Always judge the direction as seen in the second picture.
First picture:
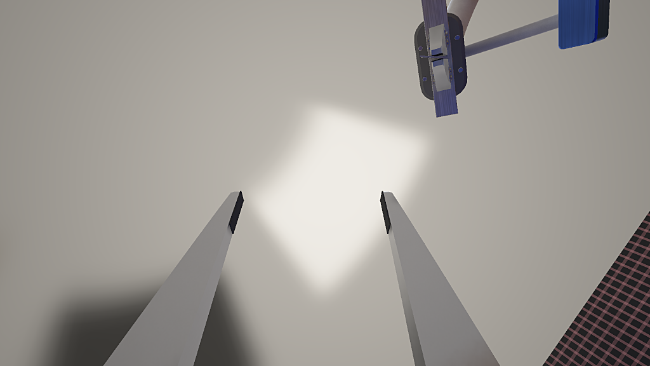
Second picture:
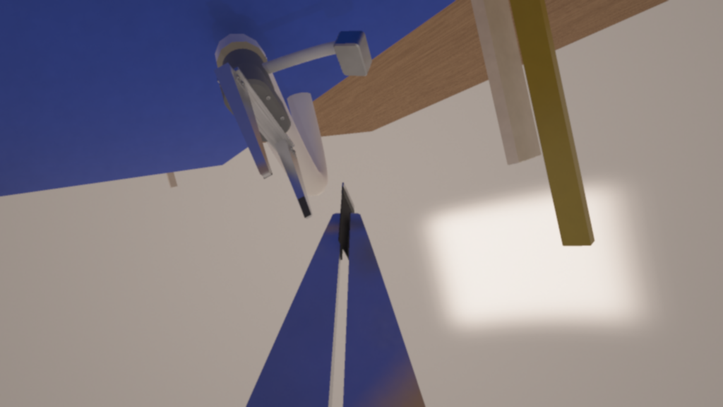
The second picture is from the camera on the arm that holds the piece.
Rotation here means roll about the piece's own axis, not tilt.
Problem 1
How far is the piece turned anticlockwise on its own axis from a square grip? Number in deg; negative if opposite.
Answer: 18
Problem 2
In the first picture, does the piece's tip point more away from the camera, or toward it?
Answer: toward
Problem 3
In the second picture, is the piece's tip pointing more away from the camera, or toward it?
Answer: away
